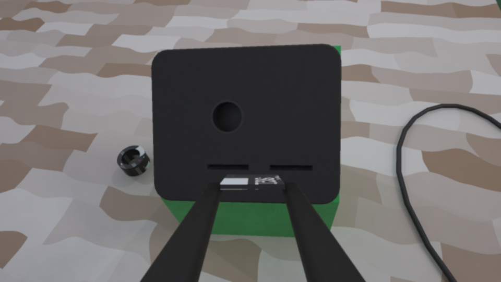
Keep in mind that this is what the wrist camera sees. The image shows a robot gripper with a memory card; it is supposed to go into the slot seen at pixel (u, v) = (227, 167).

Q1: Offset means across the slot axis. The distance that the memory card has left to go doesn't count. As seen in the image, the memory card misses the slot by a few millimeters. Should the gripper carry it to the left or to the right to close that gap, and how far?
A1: To the left, 18.6 mm

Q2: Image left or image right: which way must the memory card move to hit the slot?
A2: Image left

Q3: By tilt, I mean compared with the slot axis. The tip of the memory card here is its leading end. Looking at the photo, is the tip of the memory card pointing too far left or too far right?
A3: It's pointing too far left.

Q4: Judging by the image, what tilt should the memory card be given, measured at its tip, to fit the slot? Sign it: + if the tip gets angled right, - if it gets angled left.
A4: 6°

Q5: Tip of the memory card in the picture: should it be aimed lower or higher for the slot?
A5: higher

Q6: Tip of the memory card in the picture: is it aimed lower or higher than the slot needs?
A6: lower
